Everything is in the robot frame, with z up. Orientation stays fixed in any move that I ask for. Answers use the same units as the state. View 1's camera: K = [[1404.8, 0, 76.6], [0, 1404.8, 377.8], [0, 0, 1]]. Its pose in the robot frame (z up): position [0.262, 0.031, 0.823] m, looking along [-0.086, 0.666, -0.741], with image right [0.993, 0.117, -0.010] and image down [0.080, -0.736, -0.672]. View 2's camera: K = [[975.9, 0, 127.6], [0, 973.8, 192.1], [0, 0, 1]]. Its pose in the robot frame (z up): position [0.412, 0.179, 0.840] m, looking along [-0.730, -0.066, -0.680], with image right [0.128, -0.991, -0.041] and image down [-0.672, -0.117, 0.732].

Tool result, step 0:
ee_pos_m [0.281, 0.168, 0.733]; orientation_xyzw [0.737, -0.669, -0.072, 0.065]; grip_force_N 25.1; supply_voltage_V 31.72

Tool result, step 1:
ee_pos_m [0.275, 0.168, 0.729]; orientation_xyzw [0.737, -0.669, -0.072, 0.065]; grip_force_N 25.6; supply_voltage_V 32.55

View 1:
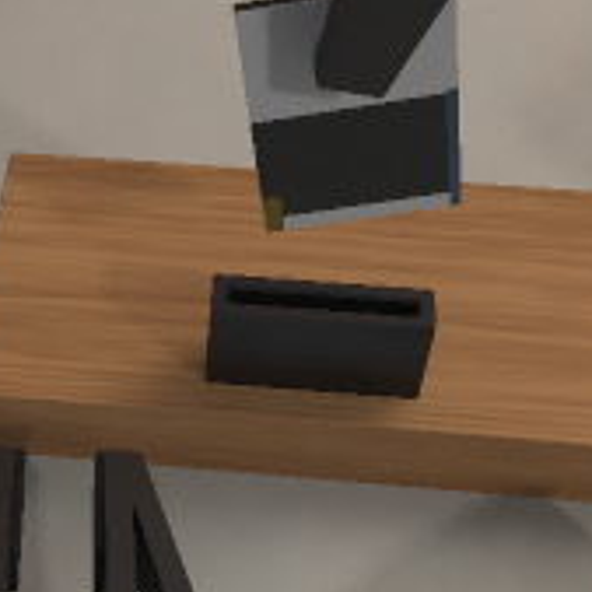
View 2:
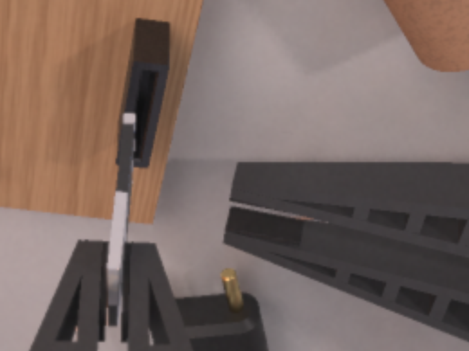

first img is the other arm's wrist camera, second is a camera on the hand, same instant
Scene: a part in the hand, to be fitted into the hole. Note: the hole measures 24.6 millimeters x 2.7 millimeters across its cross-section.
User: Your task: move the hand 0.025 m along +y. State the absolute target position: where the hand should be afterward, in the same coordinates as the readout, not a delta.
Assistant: [0.275, 0.193, 0.729]

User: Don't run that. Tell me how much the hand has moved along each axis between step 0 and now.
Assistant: [-0.006, 0.000, -0.004]

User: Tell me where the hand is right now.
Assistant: [0.275, 0.168, 0.729]
